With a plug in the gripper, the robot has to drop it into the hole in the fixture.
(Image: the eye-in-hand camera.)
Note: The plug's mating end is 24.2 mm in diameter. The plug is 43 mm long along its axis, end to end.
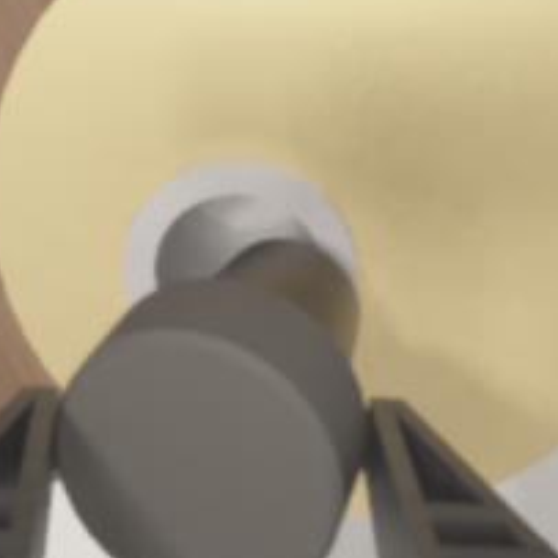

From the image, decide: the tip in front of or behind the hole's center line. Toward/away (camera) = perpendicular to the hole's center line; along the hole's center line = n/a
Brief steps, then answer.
Tip at (289, 306), hole at (238, 273)
Gap along the axis ≈ 6.1 mm
Pushed straight in, it lands at (289, 285)
Its miss has a component of 8.7 px away from the viewer
Scale that way ≈ 6.24 px/mm
Offset = 8.7 / 6.24 = 1.4 mm
Answer: behind

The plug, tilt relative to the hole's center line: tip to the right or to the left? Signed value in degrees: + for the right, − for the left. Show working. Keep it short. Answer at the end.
Tip at (289, 306)
30 mm back along its center line: (224, 416)
If it were straight, that would be at (287, 430)
The difference has a component of 63.7 px to the left
At about 8.5 px/mm, that's 63.7 / 8.5 = 7.5 mm
Its back end leans asin(7.5 / 30) = 14° that way, so its tip points to the right
Answer: 14

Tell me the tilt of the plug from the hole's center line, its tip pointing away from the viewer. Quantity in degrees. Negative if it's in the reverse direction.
1
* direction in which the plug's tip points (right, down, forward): [0.34, -0.21, 0.92]
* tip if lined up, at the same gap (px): (236, 293)
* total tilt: 15 deg
